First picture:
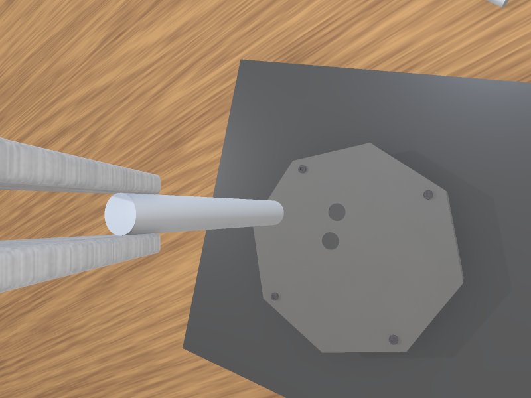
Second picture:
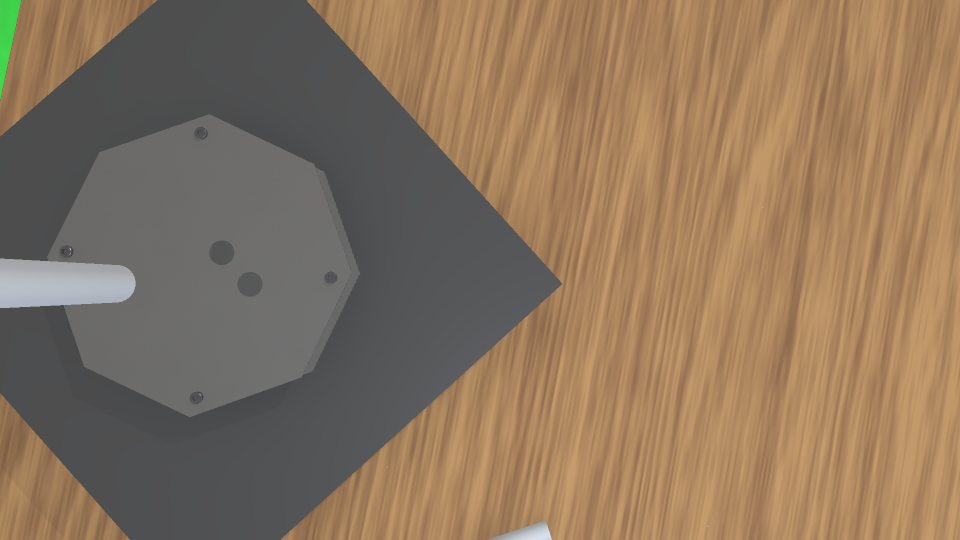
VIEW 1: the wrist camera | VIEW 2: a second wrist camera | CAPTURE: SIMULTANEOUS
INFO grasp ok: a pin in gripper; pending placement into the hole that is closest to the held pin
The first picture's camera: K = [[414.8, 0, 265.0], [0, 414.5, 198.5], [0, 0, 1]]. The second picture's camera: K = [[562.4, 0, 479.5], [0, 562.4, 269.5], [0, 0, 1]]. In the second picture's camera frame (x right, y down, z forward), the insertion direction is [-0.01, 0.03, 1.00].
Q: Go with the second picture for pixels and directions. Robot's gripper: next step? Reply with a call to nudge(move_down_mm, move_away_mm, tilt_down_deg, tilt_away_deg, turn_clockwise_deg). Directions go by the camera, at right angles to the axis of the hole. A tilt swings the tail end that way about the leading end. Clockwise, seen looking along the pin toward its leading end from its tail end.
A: nudge(0.1, 0.0, 0, 0, 0)

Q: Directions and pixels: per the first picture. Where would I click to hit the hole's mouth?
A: x=336, y=212

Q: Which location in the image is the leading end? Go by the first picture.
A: x=272, y=212

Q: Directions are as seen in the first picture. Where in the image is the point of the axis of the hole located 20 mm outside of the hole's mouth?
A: x=325, y=212

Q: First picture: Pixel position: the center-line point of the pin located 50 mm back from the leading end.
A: x=193, y=213

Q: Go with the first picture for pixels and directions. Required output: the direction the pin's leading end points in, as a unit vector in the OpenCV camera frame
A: [0.45, 0.03, 0.89]

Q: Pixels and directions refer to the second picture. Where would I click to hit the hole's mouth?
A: x=249, y=284

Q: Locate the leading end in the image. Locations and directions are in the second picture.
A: x=116, y=283

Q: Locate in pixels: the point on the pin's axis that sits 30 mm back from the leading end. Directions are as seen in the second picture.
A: x=18, y=283

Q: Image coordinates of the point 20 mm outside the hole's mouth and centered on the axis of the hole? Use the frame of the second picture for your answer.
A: x=227, y=284

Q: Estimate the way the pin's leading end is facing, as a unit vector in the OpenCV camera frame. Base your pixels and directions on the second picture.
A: [-0.01, 0.03, 1.00]

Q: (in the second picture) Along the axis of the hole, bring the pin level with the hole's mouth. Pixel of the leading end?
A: x=249, y=283

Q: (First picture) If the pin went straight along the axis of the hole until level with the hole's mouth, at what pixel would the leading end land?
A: x=336, y=212
